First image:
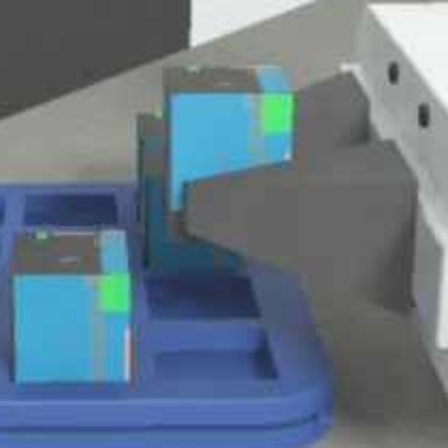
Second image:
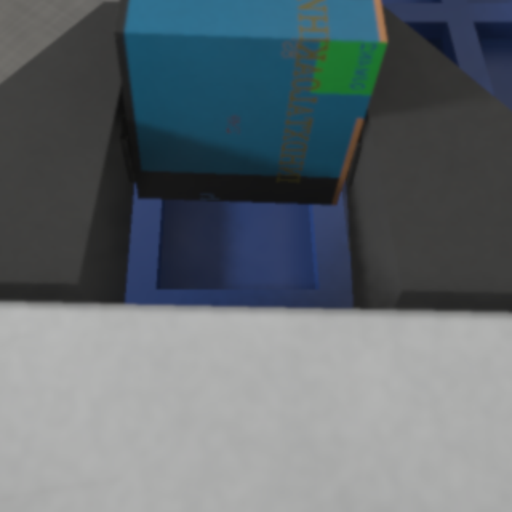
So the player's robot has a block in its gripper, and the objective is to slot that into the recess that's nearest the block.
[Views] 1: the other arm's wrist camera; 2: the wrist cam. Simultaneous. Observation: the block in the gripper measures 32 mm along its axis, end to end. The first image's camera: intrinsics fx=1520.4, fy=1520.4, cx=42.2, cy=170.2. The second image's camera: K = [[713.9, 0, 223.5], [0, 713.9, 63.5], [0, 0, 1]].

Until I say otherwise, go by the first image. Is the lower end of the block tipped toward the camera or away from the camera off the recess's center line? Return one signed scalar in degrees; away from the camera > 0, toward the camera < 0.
-2
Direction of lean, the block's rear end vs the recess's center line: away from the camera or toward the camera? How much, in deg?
2° away
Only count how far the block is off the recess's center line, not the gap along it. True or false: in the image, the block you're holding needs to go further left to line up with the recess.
True
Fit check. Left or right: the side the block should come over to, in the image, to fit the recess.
Left
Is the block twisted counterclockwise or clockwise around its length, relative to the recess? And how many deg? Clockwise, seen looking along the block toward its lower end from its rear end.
1° clockwise
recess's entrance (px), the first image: (212, 353)
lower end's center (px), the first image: (222, 222)
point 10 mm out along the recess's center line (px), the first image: (213, 313)
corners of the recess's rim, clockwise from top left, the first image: (150, 329), (265, 328), (280, 379), (156, 380)
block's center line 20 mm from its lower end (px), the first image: (224, 134)
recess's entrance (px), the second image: (236, 214)
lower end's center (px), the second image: (238, 120)
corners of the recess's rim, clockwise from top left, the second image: (164, 150), (307, 149), (319, 289), (155, 289)
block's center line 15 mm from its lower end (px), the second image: (243, 50)
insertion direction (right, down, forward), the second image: [0.01, 0.63, 0.78]
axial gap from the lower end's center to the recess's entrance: 31.4 mm
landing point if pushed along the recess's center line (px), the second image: (237, 223)
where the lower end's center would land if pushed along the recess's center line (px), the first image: (220, 353)
